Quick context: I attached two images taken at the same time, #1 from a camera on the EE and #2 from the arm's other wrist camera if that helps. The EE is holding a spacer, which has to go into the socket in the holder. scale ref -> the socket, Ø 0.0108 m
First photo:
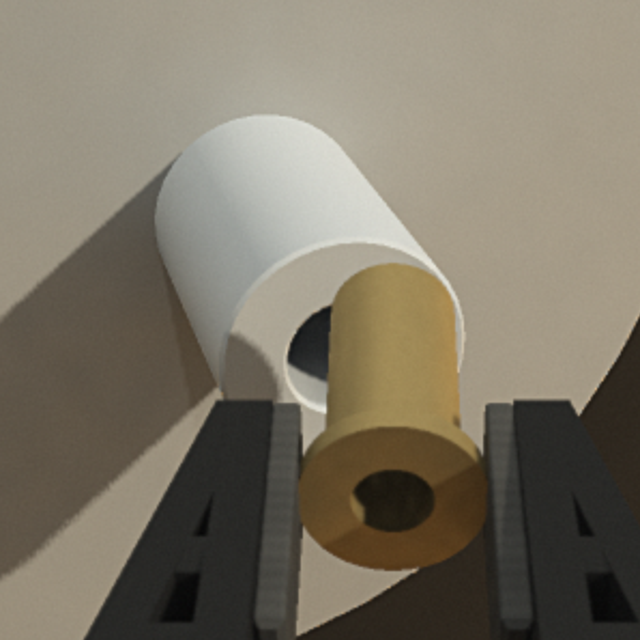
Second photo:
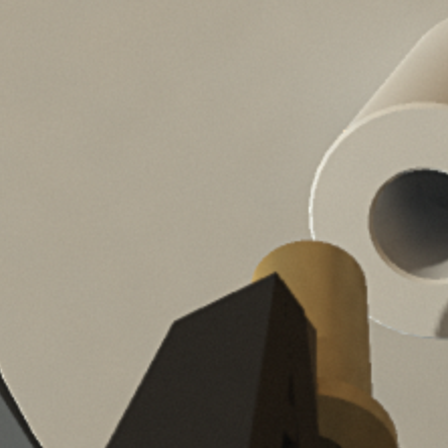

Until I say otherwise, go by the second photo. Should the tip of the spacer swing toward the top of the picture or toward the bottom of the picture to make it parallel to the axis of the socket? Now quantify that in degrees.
10.3° down
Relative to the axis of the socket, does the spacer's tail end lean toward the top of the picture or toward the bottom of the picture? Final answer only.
Down
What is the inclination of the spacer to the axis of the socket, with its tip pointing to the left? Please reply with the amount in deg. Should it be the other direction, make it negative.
16.2
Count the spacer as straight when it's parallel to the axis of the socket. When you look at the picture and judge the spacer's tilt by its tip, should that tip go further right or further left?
The tip should go further right.
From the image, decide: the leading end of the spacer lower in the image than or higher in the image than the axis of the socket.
Lower
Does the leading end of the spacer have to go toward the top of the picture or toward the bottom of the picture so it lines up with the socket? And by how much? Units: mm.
2.8 mm up
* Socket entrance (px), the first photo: [345, 357]
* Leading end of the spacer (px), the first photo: [393, 315]
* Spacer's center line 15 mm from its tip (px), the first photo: [393, 430]
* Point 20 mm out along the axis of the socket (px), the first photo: [411, 467]
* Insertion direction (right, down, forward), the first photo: [-0.29, -0.47, 0.83]
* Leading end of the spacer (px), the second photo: [308, 289]
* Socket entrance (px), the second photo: [429, 227]
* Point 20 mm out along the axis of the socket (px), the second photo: [374, 320]
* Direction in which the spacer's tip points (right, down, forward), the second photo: [0.00, -0.63, 0.78]
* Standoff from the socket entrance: 10.2 mm
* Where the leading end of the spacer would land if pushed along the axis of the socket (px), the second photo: [339, 244]
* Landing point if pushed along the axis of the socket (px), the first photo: [359, 266]
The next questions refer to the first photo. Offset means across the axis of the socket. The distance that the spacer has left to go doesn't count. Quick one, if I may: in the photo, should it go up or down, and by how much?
Down, 8.8 mm
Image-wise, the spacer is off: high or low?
High
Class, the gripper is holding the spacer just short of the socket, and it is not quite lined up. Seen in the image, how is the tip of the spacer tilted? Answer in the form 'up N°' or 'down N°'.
up 9.6°
